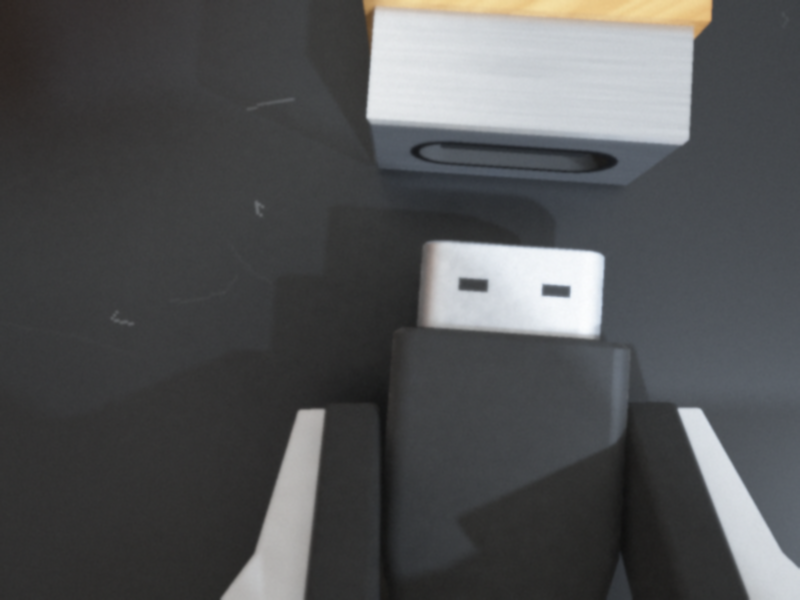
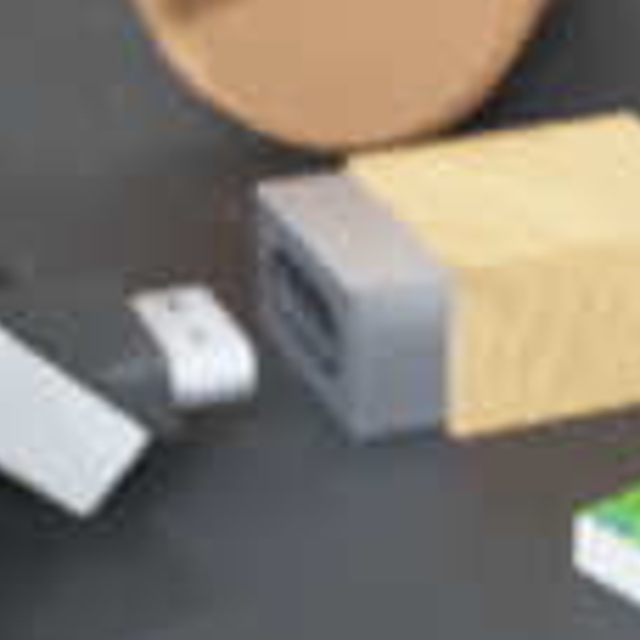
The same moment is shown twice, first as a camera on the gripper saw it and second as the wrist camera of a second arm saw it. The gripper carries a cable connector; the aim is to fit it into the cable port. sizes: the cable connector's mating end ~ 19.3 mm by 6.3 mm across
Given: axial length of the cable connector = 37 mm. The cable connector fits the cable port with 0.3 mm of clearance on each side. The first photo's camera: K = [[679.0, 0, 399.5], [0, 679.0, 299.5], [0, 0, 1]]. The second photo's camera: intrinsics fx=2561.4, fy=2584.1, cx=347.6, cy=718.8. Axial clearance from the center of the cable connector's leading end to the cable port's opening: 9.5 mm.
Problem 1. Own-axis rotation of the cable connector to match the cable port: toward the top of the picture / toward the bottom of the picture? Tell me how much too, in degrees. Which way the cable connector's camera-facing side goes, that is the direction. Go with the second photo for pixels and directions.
0°
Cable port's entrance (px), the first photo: (512, 157)
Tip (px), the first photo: (512, 249)
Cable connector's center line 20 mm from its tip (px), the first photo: (500, 437)
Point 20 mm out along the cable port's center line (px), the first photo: (501, 346)
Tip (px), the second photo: (224, 341)
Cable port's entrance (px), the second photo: (304, 309)
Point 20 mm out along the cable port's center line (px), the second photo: (129, 339)
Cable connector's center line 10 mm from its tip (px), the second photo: (136, 356)
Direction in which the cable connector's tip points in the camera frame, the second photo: [0.93, -0.21, 0.29]
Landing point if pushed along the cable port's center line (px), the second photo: (307, 326)
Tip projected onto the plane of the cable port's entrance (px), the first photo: (518, 162)
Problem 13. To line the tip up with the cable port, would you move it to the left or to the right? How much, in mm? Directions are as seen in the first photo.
0.6 mm left
